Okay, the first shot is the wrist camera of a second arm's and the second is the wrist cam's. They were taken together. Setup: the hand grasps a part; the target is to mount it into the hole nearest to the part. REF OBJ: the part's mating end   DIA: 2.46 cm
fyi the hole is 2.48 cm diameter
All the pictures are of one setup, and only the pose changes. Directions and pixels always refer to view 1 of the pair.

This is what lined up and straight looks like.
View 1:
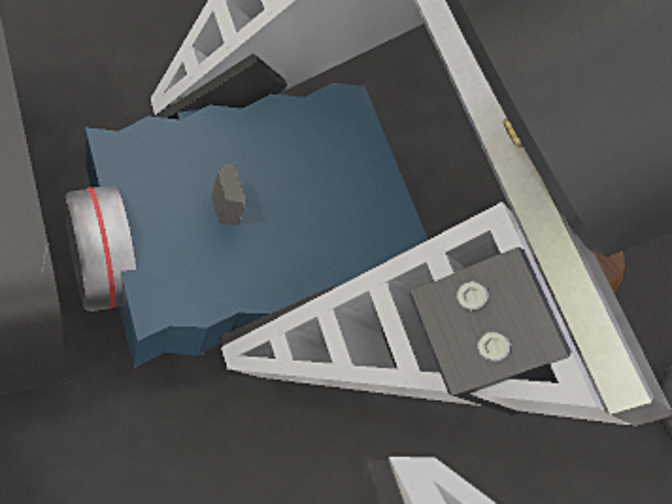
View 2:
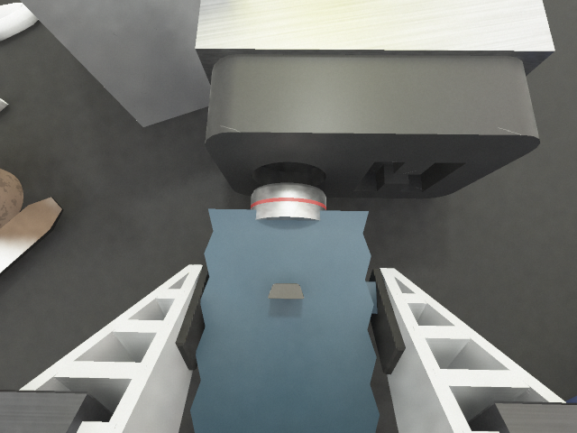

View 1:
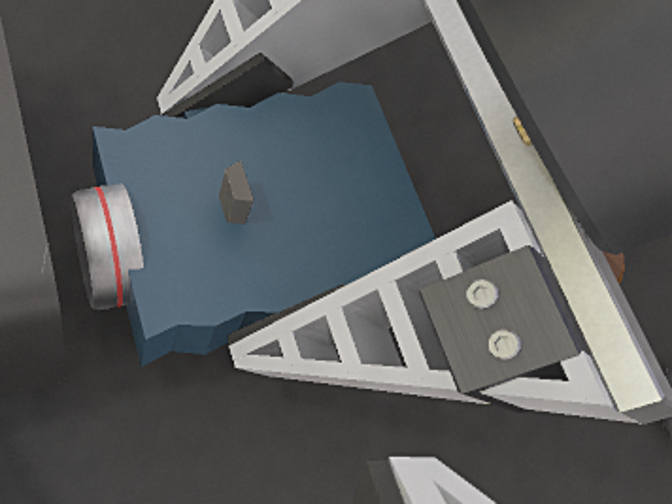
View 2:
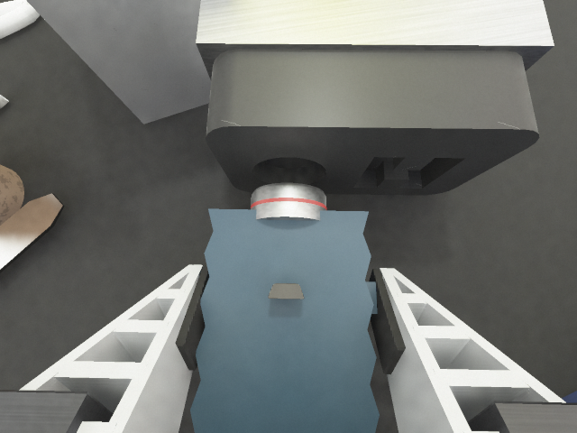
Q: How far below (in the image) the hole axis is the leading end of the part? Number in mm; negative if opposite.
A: 0.0
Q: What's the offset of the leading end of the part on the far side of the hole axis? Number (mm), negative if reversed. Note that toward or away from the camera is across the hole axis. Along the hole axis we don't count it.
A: 0.0
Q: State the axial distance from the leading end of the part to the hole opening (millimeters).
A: 7.6 mm

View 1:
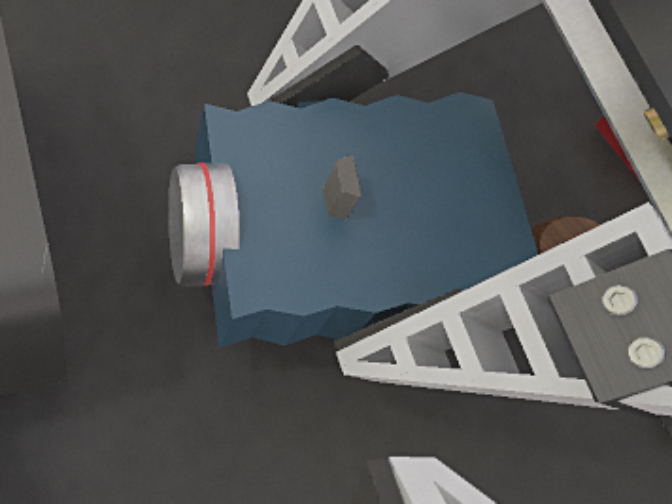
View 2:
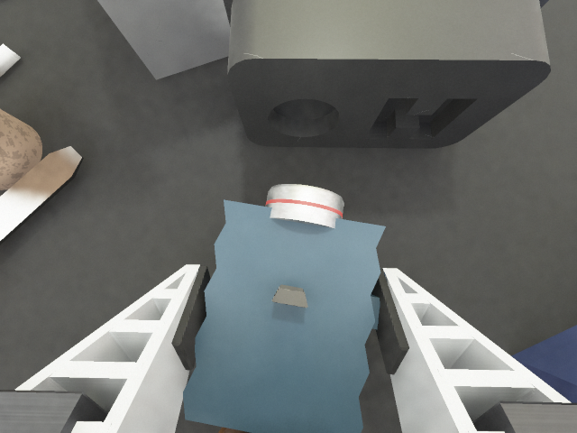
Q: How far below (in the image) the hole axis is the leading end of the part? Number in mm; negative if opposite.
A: -1.6
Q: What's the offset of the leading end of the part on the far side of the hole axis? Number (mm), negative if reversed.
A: -1.2
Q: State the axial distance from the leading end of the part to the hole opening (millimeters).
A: 27.3 mm

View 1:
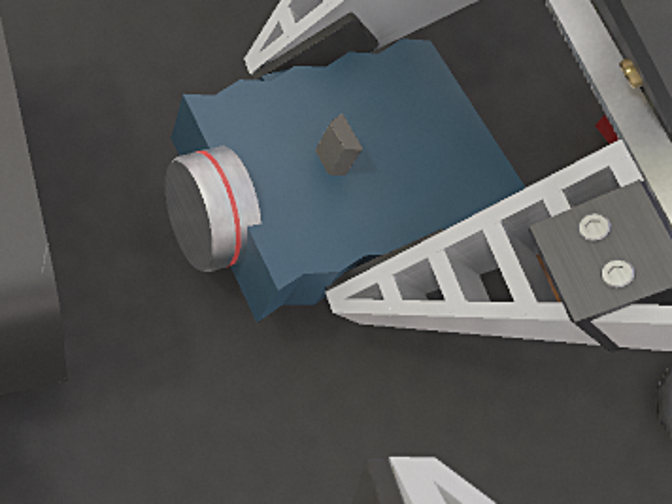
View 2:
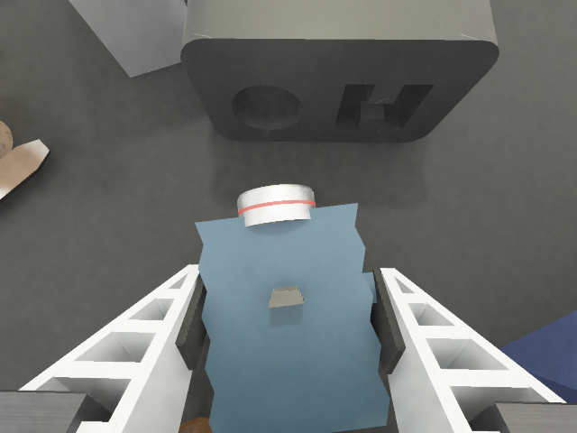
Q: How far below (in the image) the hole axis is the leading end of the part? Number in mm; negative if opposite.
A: -3.1
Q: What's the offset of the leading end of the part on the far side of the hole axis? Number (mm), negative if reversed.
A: 1.9
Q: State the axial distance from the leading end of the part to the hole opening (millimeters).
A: 30.6 mm
